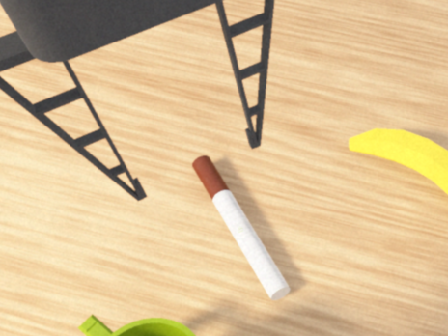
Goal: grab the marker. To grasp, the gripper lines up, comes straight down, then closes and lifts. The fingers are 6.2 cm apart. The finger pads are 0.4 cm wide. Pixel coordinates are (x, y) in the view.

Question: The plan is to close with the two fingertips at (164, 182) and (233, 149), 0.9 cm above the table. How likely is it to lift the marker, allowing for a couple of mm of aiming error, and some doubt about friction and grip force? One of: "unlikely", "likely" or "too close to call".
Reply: too close to call
